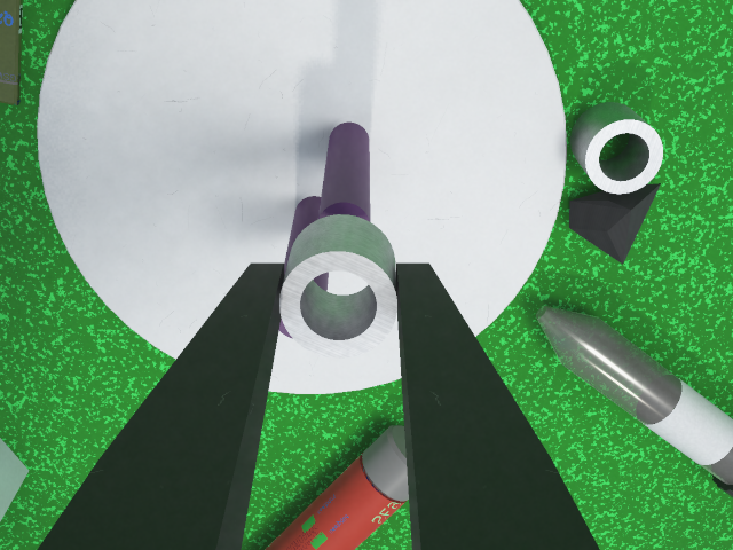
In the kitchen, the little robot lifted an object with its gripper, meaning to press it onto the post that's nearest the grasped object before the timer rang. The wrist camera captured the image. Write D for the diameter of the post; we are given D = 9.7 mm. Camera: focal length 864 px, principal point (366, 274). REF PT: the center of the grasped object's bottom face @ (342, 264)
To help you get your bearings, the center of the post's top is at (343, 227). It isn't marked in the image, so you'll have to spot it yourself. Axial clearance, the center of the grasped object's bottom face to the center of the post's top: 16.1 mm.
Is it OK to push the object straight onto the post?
Yes. It's lined up and straight, so slide it straight on.
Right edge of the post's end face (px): (370, 229)
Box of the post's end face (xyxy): [317, 202, 370, 251]
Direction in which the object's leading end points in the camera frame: [0.01, -0.39, 0.92]
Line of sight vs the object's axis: 23°
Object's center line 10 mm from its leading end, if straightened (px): (340, 290)
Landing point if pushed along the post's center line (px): (344, 227)
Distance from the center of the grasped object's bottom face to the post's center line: 0.2 mm
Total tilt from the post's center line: 2°
